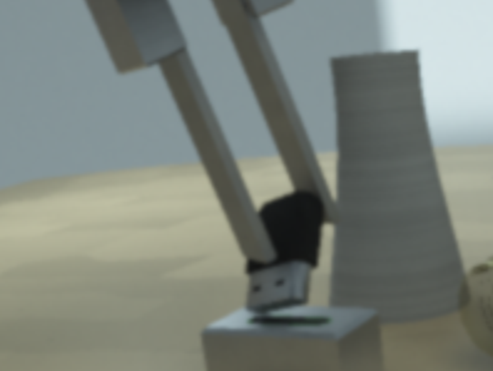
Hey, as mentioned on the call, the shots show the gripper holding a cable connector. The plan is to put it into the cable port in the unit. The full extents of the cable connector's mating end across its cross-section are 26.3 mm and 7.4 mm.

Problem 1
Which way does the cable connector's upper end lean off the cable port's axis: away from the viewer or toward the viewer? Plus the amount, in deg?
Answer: away, 31 degrees
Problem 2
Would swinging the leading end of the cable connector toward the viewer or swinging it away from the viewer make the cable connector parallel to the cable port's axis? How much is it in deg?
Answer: away, 31 degrees
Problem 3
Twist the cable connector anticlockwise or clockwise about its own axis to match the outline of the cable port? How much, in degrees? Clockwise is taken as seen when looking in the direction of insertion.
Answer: anticlockwise, 21 degrees
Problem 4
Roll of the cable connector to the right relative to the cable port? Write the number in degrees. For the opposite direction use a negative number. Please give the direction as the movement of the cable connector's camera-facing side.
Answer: -21
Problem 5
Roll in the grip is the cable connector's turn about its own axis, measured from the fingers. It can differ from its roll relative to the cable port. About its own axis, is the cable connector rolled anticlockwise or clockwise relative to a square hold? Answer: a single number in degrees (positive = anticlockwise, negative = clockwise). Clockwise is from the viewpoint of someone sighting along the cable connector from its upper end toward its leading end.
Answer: 22
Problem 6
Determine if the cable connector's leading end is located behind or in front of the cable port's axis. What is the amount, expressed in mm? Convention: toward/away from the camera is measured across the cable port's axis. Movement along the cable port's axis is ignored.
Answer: Unclear from this view: somewhere between 3 mm in front and 9 mm behind. A closer look or another angle would help.
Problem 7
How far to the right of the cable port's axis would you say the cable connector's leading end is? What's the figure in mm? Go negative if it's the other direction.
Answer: -3
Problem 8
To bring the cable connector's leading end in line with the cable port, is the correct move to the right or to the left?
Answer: right
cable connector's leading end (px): (275, 306)
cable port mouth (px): (288, 320)
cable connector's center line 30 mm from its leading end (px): (287, 214)
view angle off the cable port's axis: 74 degrees
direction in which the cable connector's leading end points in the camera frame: [-0.12, 0.97, -0.19]
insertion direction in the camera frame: [0.12, 0.93, 0.34]
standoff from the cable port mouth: 4 mm
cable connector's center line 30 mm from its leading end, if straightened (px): (262, 208)
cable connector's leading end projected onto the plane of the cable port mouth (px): (277, 320)
